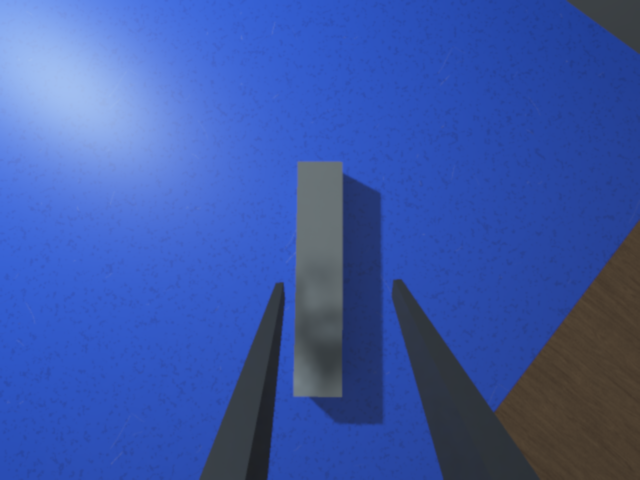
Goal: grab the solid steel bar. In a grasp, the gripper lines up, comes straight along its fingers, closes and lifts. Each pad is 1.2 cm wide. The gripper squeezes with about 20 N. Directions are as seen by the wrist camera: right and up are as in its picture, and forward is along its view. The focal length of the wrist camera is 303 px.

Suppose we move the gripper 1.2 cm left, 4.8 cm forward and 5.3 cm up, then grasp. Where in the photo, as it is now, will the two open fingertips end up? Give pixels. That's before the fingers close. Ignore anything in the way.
(274, 201) and (357, 199)

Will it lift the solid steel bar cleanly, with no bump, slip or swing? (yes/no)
no

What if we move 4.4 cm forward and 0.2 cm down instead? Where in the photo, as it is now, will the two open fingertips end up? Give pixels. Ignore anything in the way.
(292, 282) and (376, 280)

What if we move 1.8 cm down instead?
(284, 324) and (392, 321)
